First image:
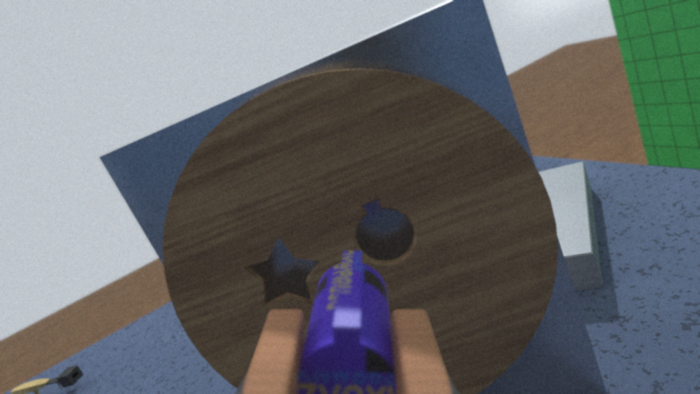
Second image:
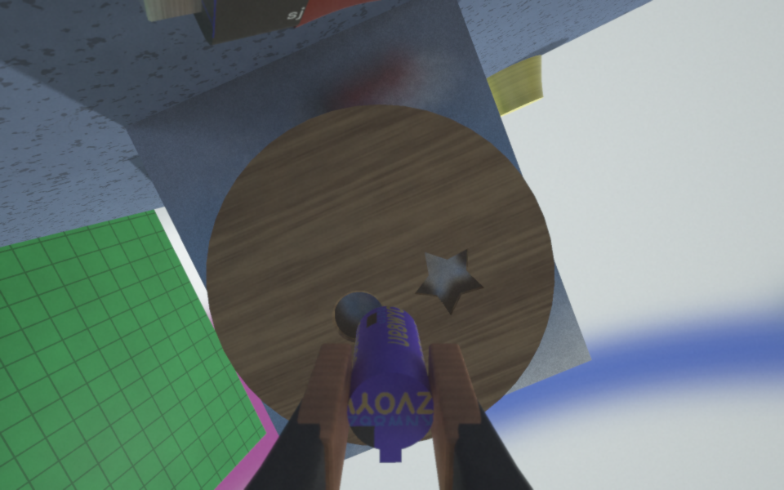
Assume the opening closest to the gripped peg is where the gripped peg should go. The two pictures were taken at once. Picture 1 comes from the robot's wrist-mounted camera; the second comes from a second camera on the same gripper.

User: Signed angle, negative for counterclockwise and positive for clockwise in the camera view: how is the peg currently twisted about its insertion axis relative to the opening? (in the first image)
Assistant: 23°

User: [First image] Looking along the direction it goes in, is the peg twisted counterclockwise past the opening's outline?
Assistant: No.

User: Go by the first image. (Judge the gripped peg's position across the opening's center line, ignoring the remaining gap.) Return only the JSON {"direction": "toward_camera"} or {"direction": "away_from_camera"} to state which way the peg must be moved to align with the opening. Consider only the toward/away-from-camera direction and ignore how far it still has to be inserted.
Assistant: {"direction": "toward_camera"}

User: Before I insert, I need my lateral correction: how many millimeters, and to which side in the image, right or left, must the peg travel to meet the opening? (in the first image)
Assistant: 9.8 mm, right

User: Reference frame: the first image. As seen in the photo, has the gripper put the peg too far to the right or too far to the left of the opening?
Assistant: It has put it too far to the left.

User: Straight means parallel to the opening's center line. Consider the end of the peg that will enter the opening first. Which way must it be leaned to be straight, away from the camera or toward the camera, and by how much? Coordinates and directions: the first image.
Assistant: Toward the camera, 5°

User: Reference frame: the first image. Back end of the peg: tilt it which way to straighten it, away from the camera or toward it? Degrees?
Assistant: Away from the camera, 5°

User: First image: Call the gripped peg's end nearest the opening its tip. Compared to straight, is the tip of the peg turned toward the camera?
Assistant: No
